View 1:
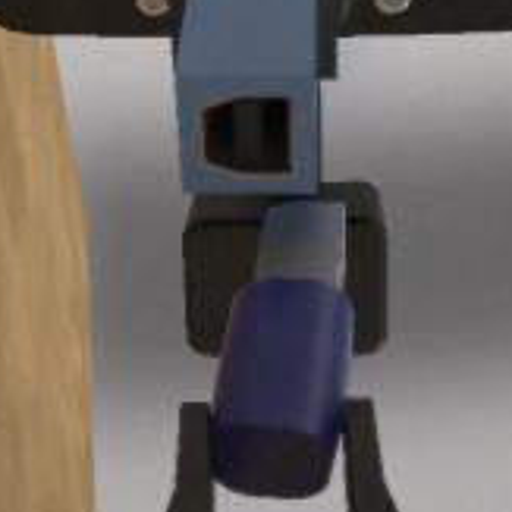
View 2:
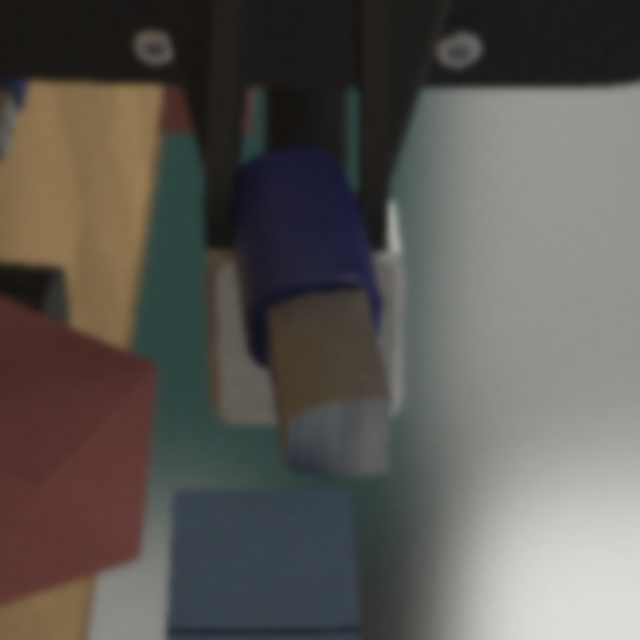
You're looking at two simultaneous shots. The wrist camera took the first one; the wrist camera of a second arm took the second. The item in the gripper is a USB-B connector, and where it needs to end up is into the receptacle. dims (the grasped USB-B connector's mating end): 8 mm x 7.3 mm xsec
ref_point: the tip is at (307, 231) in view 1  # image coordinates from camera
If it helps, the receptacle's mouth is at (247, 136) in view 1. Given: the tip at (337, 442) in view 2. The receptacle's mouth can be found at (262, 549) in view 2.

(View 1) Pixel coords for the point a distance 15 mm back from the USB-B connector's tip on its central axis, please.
(289, 340)
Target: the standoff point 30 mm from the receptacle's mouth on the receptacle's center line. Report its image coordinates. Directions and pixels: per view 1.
(230, 365)
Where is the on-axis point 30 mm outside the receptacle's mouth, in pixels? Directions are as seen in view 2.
(260, 296)
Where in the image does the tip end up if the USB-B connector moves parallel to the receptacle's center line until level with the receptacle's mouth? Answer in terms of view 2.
(337, 447)
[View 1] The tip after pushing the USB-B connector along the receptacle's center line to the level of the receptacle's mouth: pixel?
(307, 228)
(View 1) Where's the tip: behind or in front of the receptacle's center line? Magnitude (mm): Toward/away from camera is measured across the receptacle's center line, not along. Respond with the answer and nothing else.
11 mm behind
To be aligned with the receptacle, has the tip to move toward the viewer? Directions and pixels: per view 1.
Yes
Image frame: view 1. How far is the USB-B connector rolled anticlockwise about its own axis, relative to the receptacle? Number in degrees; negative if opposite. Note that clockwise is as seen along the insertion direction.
0
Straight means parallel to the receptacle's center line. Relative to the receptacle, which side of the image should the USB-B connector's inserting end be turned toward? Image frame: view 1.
Left
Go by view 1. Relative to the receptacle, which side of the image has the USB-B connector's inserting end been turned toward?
Right
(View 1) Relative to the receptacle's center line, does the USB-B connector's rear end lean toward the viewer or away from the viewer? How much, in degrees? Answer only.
1° away
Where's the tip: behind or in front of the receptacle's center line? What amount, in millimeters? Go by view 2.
11 mm in front
